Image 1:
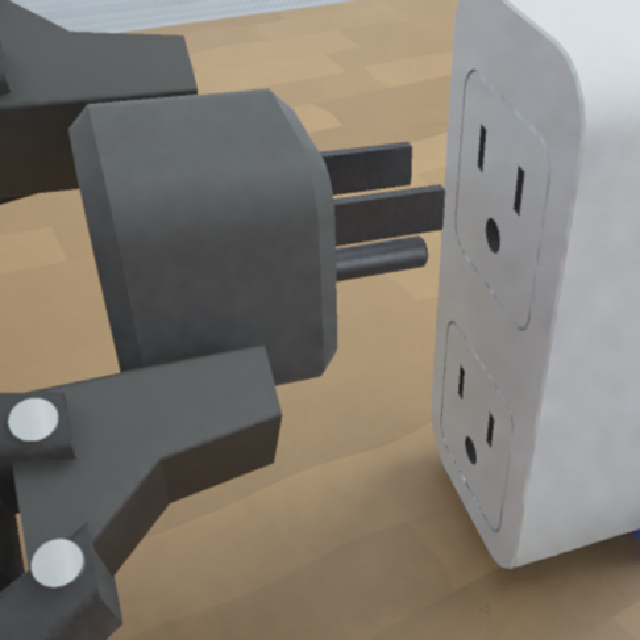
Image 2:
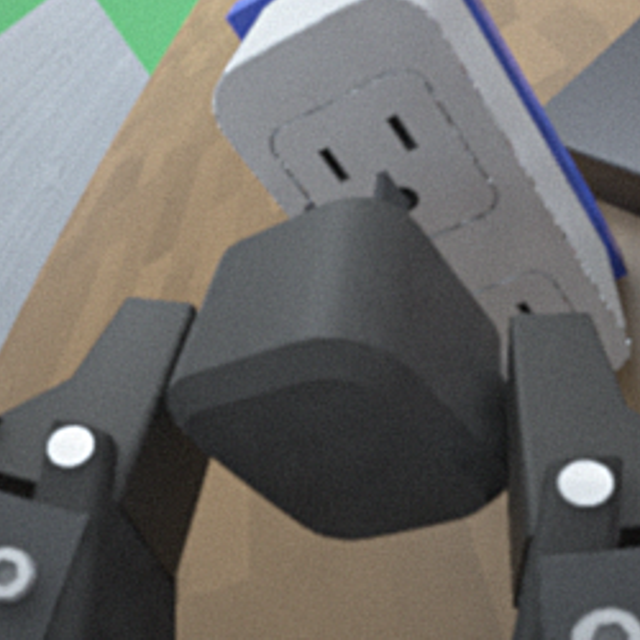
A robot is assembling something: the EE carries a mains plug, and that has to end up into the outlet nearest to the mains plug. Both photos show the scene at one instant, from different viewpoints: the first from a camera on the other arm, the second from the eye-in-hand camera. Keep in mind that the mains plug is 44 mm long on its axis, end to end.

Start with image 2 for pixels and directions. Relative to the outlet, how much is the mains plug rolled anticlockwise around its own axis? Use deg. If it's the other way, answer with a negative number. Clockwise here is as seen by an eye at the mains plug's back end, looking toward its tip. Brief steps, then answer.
Across its tip, its midline runs from [335, 242] to [415, 208]
Matched to the outlet, that would run from [335, 242] to [415, 208]
So it's rolled about 0°
Answer: 0
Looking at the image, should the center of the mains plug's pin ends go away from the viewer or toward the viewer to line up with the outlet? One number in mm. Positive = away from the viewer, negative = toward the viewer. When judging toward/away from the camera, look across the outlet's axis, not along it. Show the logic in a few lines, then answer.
Image 2: tip at [374, 226], outlet at [384, 173]
Image 1: tip at [425, 216], outlet at [496, 201]
Let g be the gap along the axis, d the offset away from image 2's camera, and s the offset to the right in image 2
s ≈ -0.3 mm
In image 2 it looks 8.2 mm out along the axis: 0.57 g + 0.82 d = 8.2
In image 1 it looks 10.3 mm out along the axis: 0.92 g + 0.37 d - 0.13 s = 10.3
Solving: g = 9.9 mm, d = 3.1 mm
Answer: -3.1
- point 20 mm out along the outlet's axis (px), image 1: [362, 220]
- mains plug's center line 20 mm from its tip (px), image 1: [286, 237]
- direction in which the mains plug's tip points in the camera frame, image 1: [0.91, -0.19, 0.36]
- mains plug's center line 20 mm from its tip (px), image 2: [360, 320]
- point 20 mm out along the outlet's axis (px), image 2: [372, 254]
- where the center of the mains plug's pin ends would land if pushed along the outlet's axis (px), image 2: [380, 188]
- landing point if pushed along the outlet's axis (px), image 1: [489, 206]
